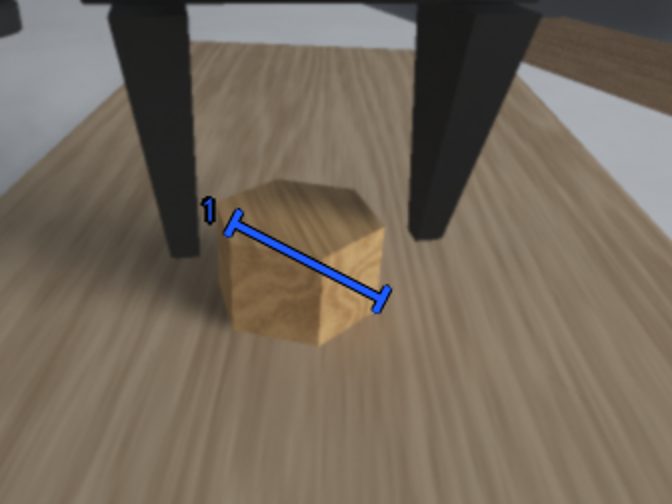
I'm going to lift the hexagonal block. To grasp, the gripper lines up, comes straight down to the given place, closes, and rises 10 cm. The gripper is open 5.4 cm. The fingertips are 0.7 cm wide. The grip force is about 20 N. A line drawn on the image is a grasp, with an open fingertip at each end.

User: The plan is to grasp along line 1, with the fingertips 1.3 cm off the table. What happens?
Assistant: It's held firmly, and lifts cleanly.
